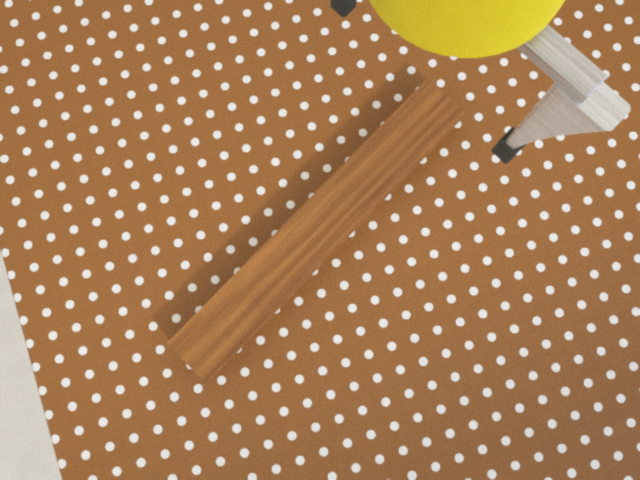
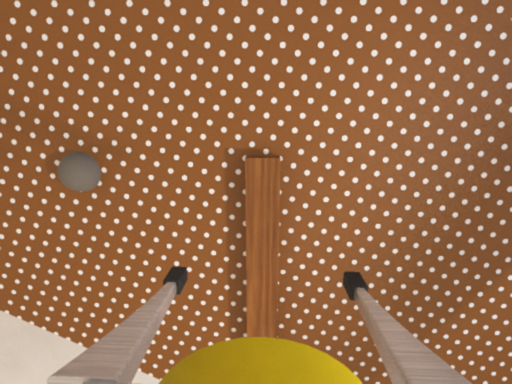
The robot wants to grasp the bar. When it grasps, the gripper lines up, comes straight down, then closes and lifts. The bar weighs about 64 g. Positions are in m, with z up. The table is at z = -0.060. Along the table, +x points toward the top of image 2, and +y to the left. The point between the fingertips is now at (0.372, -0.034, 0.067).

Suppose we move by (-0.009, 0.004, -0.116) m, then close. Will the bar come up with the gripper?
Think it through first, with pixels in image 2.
Open fingertips: (216, 219) and (307, 221)
Their height above the table: 0.011 m
Way in: clear.
The fingers overlap it by 0.005 m from their tips.
Width at the pads: 0.030 m
Once gripped, the pads press on it head-on.
Weight: about 64 g
Center of mass: (262, 268), 0.051 m horizontally from the middle of where it's gripped
The pads can hold that.
Answer: Yes.

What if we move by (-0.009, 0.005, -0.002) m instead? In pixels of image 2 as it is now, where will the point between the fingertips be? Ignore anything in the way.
(255, 287)

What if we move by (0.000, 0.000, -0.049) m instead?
(265, 239)

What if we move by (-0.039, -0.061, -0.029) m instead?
(355, 307)

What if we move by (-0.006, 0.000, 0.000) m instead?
(264, 286)
